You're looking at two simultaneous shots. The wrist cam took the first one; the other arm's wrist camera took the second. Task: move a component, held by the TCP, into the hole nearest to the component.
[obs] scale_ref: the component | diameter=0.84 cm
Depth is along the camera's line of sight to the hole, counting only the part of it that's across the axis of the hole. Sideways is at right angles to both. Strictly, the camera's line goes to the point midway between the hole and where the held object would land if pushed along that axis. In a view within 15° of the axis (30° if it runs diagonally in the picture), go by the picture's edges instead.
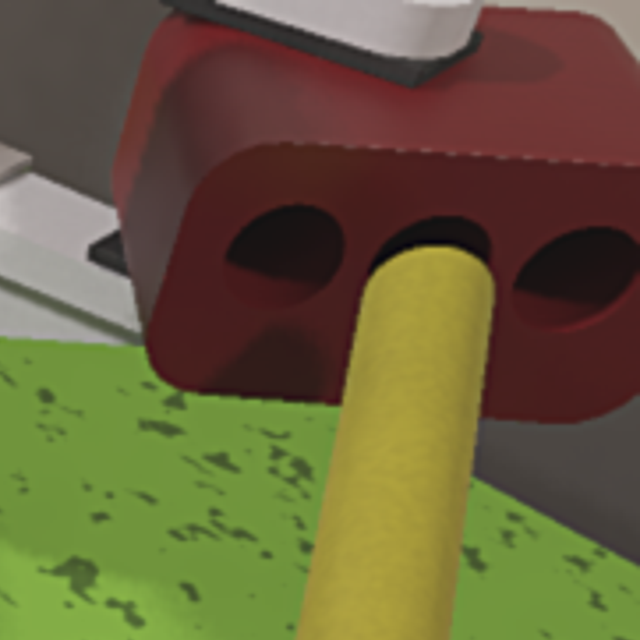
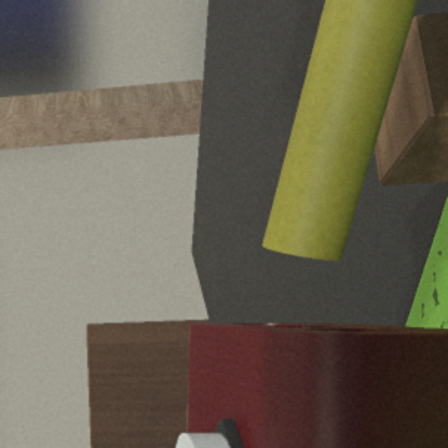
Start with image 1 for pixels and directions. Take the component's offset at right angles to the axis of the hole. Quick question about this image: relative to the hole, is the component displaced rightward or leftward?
It's displaced leftward.

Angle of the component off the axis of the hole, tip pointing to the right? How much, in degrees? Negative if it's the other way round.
16

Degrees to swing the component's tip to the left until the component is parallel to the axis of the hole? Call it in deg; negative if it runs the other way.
16

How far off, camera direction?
3 mm too close to the camera.

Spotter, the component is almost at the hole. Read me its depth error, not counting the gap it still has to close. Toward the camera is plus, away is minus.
+3 mm
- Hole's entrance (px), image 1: [428, 269]
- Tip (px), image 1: [427, 298]
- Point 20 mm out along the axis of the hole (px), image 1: [493, 413]
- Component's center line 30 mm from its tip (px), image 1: [382, 574]
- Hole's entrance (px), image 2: [305, 326]
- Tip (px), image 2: [301, 252]
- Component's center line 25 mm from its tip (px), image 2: [367, 13]
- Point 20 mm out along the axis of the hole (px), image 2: [310, 156]
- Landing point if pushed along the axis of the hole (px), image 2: [298, 327]
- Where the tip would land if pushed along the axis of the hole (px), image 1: [402, 241]
